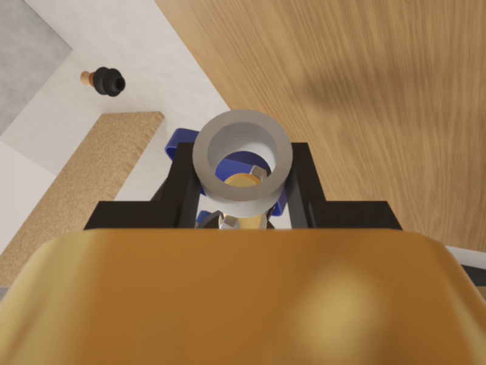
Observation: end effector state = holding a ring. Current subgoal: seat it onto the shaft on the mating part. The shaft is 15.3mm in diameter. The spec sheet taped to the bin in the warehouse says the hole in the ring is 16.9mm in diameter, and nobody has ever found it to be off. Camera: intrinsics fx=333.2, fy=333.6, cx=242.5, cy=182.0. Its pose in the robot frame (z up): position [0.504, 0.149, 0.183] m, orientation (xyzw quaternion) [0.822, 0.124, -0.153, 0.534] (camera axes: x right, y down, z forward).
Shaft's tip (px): (242, 193)
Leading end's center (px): (243, 177)
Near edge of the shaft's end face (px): (242, 210)
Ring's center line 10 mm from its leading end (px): (242, 165)
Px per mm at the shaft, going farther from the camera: 3.0
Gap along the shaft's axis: 11.0 mm
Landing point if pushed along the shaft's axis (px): (243, 188)
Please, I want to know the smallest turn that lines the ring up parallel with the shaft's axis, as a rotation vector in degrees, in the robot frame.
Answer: [0, 0, -1]
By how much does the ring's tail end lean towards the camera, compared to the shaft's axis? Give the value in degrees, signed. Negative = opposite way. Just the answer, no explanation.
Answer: 0
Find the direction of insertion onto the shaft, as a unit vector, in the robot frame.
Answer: [0.00, -0.99, -0.11]
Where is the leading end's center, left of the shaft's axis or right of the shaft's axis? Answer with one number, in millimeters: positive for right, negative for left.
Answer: 0.2
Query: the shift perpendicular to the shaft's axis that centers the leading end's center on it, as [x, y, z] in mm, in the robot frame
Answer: [0.5, -0.2, 1.6]
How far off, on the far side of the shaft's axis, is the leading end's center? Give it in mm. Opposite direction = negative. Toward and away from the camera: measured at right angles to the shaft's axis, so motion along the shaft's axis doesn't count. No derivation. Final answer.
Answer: 1.7
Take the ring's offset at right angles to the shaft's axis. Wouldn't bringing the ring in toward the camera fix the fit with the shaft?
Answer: Yes
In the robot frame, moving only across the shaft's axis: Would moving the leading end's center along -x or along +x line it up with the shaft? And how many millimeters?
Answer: 0.5 mm +x
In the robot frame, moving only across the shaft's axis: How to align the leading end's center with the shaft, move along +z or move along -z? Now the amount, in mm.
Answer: 1.6 mm +z
